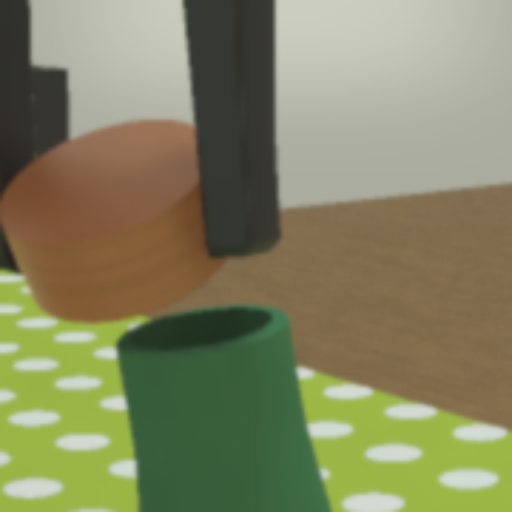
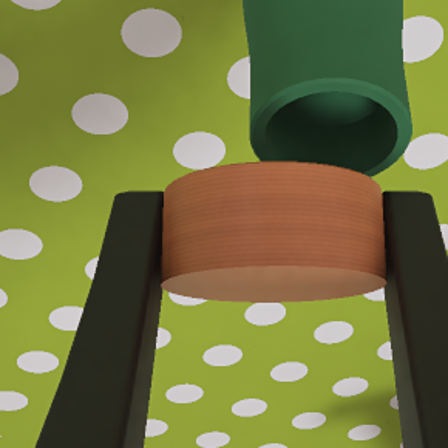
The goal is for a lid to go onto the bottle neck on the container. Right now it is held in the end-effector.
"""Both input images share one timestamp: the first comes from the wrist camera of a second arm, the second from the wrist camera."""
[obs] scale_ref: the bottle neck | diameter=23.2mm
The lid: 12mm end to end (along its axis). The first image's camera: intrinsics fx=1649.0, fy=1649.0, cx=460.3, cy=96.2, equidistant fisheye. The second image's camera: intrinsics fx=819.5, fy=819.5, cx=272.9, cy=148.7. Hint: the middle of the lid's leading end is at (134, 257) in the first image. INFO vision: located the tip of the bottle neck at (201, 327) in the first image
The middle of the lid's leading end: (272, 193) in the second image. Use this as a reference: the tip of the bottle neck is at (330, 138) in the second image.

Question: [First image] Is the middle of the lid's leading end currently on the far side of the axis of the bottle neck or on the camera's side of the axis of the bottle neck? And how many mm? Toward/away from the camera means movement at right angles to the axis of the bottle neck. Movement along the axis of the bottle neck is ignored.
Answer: far side, 3.9 mm
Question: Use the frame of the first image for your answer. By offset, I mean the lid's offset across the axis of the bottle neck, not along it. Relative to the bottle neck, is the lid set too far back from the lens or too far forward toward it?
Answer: Too far back from the lens, 3.9 mm.
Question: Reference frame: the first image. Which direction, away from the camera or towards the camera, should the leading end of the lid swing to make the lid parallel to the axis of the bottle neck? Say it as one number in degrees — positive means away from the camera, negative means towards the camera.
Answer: -20
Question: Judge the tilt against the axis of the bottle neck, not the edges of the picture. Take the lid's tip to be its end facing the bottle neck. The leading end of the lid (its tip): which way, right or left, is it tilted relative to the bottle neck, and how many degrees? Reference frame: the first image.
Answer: Right, 10°
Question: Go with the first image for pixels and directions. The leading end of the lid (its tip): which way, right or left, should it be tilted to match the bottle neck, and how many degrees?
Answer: Left, 10°
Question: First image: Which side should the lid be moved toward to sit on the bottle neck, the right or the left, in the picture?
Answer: right
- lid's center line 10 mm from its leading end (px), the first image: (110, 194)
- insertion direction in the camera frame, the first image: [0.13, 0.98, 0.13]
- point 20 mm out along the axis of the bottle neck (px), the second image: (337, 257)
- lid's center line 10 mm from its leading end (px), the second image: (273, 267)
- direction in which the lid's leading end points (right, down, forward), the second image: [-0.01, -0.95, 0.32]
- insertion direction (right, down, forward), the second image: [0.00, -0.76, 0.65]
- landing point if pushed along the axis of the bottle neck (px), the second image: (272, 137)
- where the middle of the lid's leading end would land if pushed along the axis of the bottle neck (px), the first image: (146, 329)
